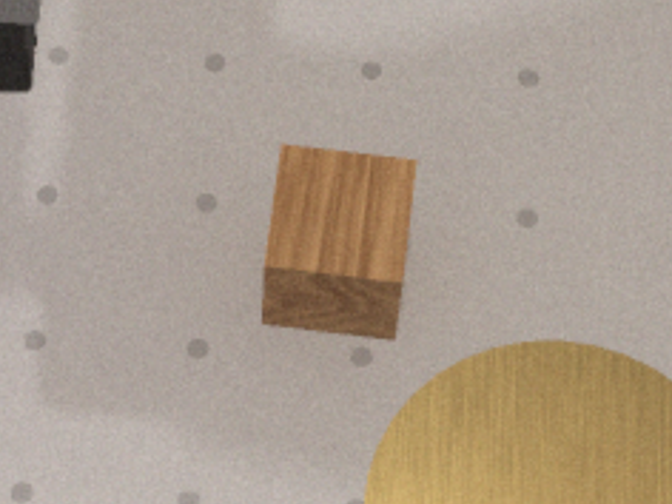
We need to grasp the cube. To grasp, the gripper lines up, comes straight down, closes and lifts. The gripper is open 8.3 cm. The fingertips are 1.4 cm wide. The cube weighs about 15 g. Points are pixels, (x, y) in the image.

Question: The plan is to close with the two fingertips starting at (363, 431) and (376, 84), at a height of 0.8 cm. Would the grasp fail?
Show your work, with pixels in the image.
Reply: Way in: clear.
The fingers overlap it by 2.1 cm from their tips.
Width at the pads: 2.9 cm
Once gripped, the pads press on it head-on.
Weight: about 15 g
Center of mass: (338, 243), 0.9 cm horizontally from the middle of where it's gripped
The pads can hold that.
Answer: No
